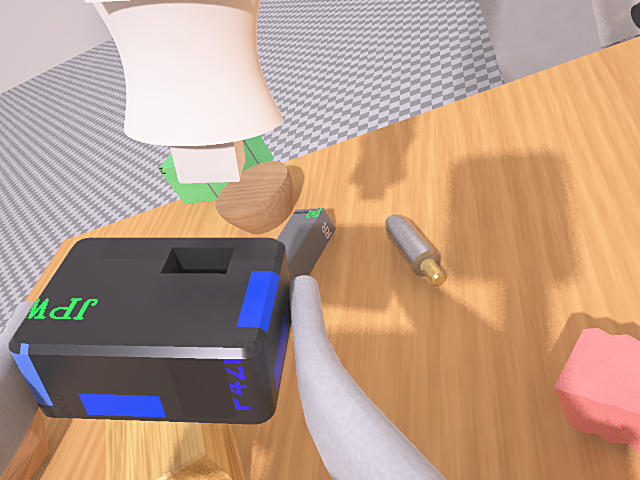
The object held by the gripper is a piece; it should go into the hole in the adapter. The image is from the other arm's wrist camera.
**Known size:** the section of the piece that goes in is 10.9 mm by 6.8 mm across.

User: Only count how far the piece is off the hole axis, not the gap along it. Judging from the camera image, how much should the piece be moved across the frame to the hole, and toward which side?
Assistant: 6 mm toward the left
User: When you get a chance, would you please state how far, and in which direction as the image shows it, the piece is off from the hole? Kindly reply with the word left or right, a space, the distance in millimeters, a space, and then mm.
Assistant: right 6 mm
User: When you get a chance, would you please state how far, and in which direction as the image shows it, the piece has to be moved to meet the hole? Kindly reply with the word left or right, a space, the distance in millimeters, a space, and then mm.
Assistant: left 6 mm
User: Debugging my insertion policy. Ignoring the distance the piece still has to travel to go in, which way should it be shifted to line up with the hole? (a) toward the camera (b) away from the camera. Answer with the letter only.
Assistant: a
